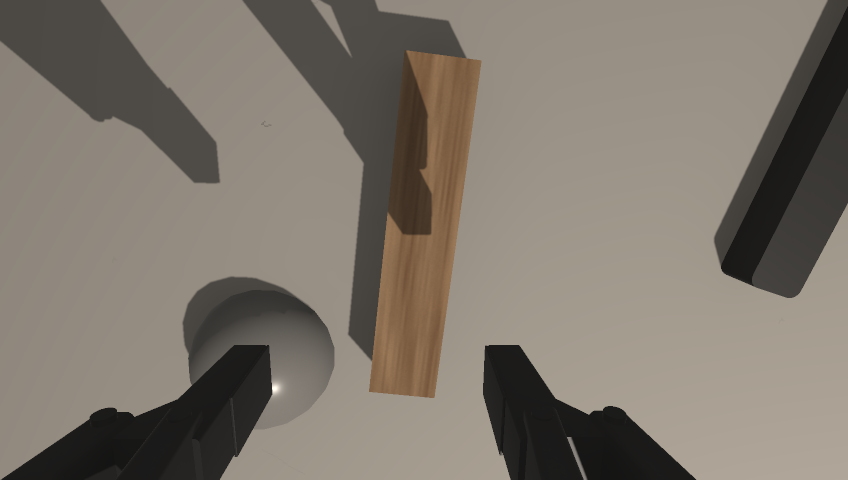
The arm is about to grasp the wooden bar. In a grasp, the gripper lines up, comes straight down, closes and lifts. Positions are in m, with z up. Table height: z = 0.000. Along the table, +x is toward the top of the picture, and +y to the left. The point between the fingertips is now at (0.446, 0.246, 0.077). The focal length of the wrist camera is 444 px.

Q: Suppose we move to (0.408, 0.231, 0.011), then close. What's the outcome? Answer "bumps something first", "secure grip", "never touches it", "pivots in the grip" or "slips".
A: secure grip

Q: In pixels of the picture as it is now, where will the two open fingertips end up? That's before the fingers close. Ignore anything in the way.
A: (356, 371) and (492, 371)

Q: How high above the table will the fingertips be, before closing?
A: 0.011 m
